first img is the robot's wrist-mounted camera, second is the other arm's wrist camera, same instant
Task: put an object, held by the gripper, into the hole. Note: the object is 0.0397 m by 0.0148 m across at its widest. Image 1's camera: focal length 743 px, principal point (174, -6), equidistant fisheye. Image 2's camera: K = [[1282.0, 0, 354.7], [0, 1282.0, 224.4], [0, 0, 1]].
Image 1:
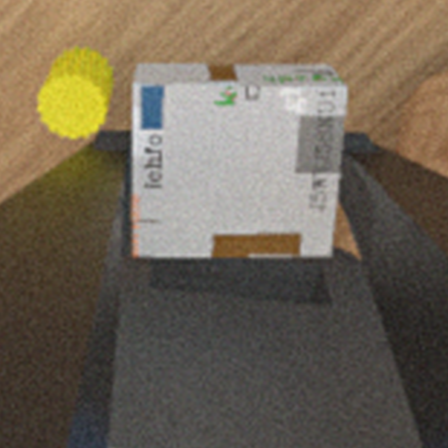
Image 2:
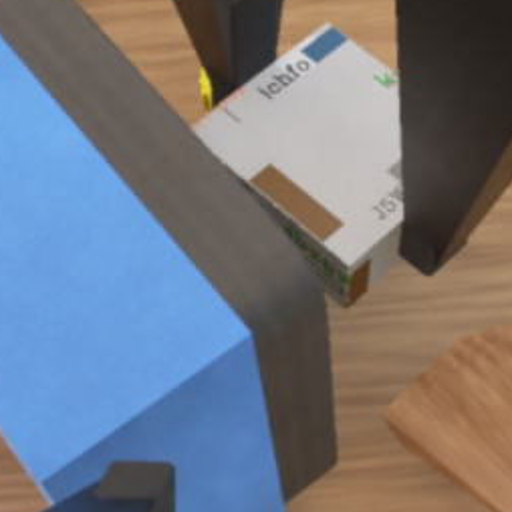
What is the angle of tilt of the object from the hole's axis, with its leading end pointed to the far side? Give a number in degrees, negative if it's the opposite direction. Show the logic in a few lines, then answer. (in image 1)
If it were straight, the object would be seen about 58° from end-on
It's seen about 61° from end-on
Its tail end leans 61 - 58 = 3° to the far side, so its leading end points to the near side
Final answer: -3
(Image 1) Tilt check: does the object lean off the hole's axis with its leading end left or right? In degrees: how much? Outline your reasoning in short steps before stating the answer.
Leading end at (229, 240)
30 mm back along its center line: (236, 105)
If it were straight, that would be at (259, 111)
The difference has a component of 23.3 px left
At about 5.16 px/mm, that's 23.3 / 5.16 = 4.5 mm
Its tail end leans asin(4.5 / 30) = 9° that way, so its leading end points right
Final answer: right, 9°
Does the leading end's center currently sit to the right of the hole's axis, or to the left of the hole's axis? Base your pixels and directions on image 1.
left
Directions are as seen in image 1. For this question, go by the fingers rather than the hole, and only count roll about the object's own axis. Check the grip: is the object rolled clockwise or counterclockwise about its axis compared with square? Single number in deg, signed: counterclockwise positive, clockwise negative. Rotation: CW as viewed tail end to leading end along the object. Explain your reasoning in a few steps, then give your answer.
Across its leading end, its midline runs from (134, 238) to (323, 238)
Square in the fingers, that would run from (134, 238) to (323, 238)
So it's rolled about 0°
Final answer: 0
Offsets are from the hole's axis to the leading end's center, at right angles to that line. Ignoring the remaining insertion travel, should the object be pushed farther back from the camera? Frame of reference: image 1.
Yes.
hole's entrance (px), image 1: (240, 276)
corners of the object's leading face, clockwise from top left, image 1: (135, 222), (317, 222), (330, 256), (132, 256)
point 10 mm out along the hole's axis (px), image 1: (249, 240)
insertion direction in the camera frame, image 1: [-0.16, 0.96, 0.25]
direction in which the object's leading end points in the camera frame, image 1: [-0.02, 0.98, 0.18]
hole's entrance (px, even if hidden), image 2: (223, 302)
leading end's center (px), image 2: (264, 220)
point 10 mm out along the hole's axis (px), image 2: (269, 270)
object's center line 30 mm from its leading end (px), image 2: (380, 124)
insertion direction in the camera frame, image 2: [-0.78, 0.54, -0.31]
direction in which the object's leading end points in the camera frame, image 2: [-0.68, 0.59, -0.43]
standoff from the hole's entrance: 13.6 mm
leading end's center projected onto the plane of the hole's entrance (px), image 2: (201, 263)
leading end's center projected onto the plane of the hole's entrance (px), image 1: (217, 290)
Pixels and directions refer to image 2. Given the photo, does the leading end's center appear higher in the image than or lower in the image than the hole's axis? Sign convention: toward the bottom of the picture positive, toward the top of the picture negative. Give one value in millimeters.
-7.7
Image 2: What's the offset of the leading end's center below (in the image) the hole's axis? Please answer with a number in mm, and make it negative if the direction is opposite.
-7.7
